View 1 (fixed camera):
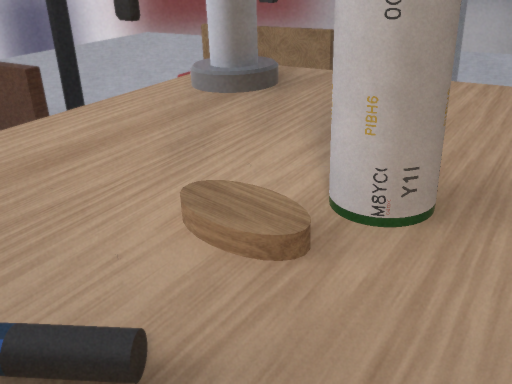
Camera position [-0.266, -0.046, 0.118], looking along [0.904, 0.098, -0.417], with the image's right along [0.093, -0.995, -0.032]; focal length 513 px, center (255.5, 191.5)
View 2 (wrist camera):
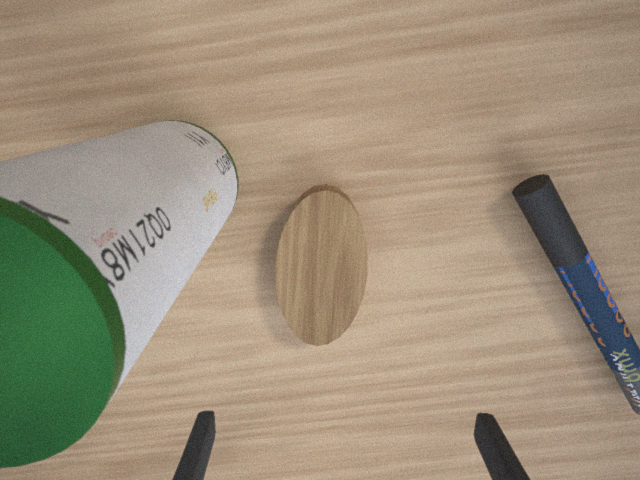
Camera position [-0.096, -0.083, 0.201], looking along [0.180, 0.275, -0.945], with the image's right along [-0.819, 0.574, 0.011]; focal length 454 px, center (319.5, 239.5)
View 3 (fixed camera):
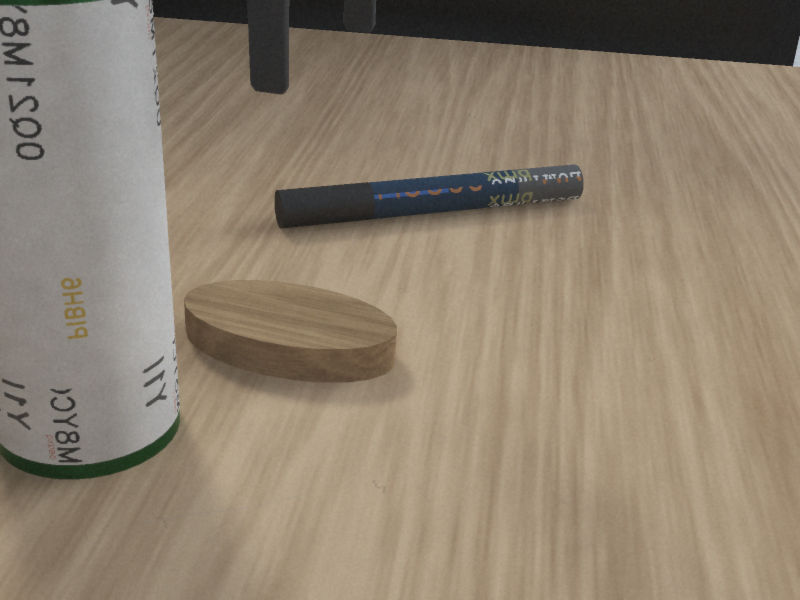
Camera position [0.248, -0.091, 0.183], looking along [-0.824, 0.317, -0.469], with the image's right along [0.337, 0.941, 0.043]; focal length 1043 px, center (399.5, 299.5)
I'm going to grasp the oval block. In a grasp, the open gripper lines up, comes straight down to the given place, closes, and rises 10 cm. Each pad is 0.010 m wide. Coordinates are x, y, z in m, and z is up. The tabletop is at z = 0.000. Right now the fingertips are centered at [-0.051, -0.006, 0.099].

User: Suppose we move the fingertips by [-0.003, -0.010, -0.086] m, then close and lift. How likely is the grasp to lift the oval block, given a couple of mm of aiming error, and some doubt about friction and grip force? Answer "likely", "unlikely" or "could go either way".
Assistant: could go either way
